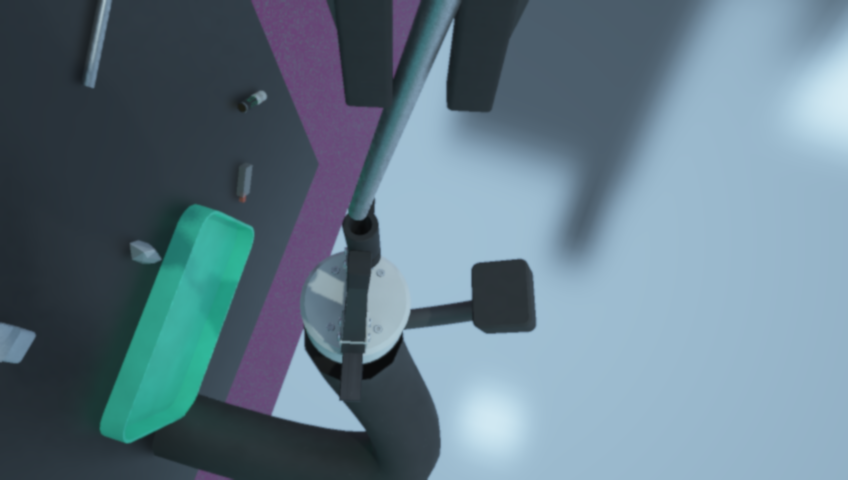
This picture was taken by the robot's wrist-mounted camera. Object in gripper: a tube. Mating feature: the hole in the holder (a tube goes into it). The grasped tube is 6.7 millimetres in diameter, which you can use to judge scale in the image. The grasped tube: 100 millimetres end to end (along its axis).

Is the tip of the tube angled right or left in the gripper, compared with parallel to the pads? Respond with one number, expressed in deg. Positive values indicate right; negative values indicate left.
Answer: -13.1
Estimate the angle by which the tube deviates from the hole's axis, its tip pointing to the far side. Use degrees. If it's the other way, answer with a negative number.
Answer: 3.3
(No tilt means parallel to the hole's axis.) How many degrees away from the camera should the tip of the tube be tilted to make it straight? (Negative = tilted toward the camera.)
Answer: -3.3°
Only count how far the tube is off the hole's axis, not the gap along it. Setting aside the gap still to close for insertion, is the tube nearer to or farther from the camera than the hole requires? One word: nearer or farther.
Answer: nearer
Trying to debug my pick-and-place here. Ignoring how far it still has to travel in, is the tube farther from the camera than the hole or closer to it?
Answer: Closer
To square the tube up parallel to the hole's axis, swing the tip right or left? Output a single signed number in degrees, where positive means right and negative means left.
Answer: 12.7
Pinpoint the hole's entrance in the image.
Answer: (360, 224)
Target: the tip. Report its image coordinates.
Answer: (357, 211)
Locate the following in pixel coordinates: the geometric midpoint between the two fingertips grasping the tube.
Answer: (419, 95)
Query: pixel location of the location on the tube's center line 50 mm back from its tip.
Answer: (388, 131)
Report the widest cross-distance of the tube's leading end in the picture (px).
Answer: 20 px
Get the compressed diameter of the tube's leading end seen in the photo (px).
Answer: 17 px
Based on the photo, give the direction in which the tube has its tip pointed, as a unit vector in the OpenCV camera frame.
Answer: [-0.28, 0.35, 0.90]
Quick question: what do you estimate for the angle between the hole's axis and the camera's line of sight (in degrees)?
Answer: 24.0°
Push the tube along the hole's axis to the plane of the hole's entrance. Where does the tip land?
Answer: (360, 230)
